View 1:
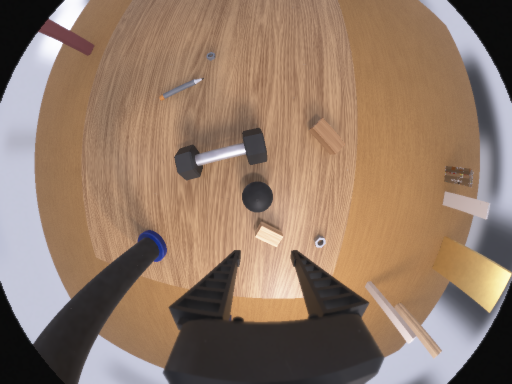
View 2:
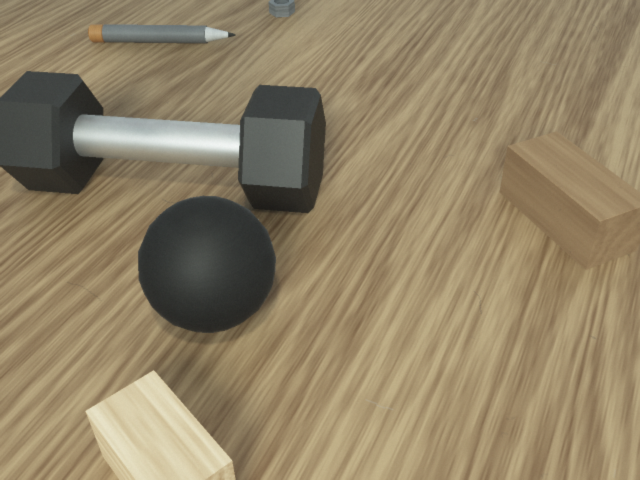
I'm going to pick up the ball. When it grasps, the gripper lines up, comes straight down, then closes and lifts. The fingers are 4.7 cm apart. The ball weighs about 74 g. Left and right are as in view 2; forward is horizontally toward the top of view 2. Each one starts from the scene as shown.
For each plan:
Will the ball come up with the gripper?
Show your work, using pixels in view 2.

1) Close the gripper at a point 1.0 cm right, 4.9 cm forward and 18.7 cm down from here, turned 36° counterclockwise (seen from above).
Open fingertips: (187, 227) and (283, 211)
Their height above the table: 3.2 cm
Way in: a finger hits the ball at (182, 203).
Answer: No.

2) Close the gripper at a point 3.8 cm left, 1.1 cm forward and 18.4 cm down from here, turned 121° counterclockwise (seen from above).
Open fingertips: (124, 236) and (118, 307)
Their height above the table: 3.5 cm
Way in: clear.
Between the pads: nothing. They close 0.3 cm to the side of it.
Answer: No.
